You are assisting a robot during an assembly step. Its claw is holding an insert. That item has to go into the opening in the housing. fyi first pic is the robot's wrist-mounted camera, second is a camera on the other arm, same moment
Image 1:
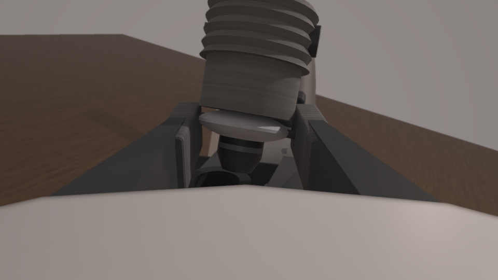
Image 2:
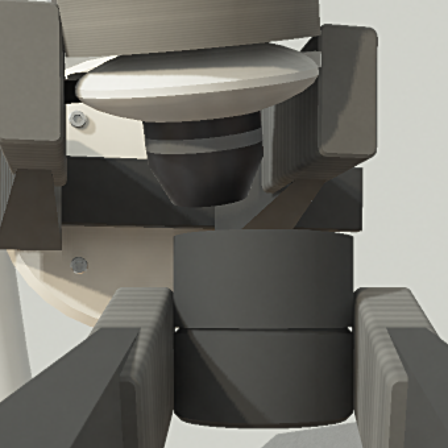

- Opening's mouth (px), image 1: (216, 181)
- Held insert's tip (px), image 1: (236, 170)
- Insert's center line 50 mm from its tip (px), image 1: (256, 50)
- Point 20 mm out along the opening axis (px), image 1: (215, 138)
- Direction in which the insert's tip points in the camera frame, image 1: [-0.17, 0.98, 0.06]
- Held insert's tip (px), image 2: (210, 198)
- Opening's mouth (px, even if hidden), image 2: (263, 238)
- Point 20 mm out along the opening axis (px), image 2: (263, 116)
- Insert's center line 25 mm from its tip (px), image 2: (193, 37)
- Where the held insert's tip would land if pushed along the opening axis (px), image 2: (210, 238)
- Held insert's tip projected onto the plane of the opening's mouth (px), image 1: (236, 183)
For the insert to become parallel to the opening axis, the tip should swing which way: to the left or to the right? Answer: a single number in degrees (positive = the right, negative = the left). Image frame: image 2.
-5.2
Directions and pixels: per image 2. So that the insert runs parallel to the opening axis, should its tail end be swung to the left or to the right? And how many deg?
Right, 5.2°
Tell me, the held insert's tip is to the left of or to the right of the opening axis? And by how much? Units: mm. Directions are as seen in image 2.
Left, 9 mm
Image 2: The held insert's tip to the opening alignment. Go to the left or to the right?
Right
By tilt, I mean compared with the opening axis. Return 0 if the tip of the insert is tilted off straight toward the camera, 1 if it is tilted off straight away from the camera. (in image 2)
1
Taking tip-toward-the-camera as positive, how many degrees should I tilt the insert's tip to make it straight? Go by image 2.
19.2 degrees
